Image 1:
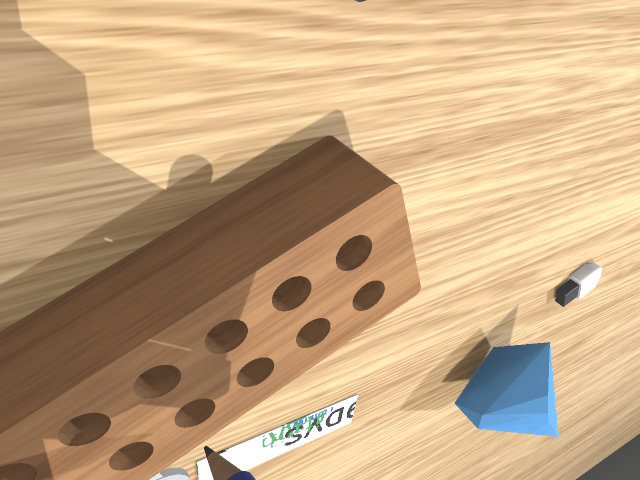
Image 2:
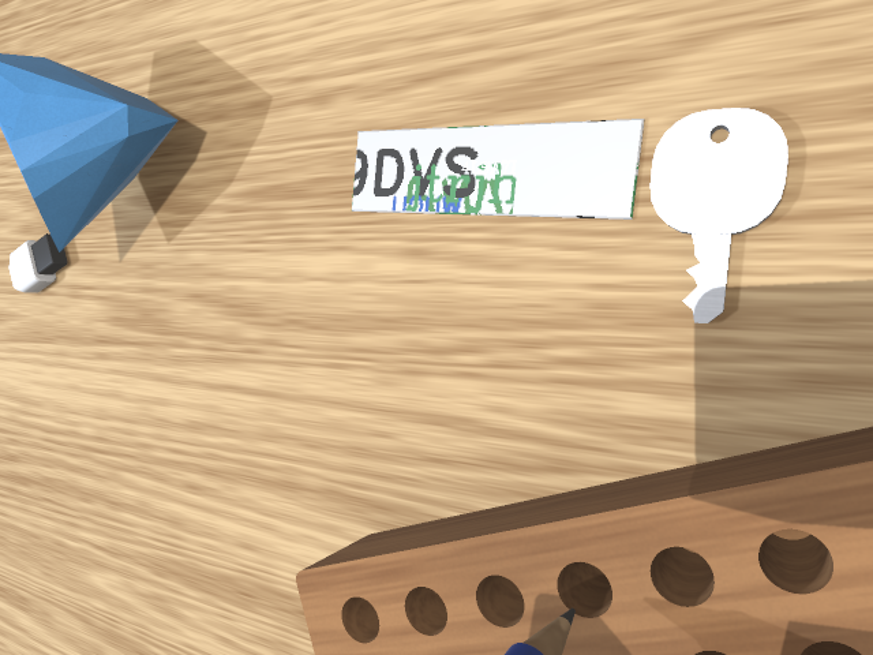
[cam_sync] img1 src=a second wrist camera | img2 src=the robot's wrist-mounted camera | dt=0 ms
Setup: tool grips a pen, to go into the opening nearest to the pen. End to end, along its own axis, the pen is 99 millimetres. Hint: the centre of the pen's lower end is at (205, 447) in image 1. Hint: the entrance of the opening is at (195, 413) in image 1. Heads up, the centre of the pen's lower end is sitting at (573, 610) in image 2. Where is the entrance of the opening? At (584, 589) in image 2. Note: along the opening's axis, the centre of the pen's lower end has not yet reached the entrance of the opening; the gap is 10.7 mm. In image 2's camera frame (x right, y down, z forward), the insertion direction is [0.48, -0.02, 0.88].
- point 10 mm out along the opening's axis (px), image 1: (206, 443)
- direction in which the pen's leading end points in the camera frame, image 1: [-0.61, -0.27, 0.75]
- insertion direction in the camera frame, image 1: [-0.48, -0.55, 0.69]
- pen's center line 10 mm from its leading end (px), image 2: (549, 644)
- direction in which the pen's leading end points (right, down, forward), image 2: [0.61, -0.27, 0.75]
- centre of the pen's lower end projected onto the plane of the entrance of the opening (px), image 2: (587, 589)
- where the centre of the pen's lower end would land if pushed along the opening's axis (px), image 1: (193, 414)
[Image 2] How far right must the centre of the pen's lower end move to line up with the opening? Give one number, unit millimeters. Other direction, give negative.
-0.6
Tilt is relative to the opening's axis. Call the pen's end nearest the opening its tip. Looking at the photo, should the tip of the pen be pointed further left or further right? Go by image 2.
It should be pointed further left.
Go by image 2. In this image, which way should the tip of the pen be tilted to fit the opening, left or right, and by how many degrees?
Left, 10 degrees
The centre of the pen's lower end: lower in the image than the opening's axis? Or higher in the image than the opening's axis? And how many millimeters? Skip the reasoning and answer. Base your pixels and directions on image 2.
higher, 0.2 mm
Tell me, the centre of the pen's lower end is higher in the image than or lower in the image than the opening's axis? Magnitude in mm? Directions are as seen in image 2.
higher, 0.2 mm
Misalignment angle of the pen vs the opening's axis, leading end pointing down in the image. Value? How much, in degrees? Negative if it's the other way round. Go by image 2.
-15
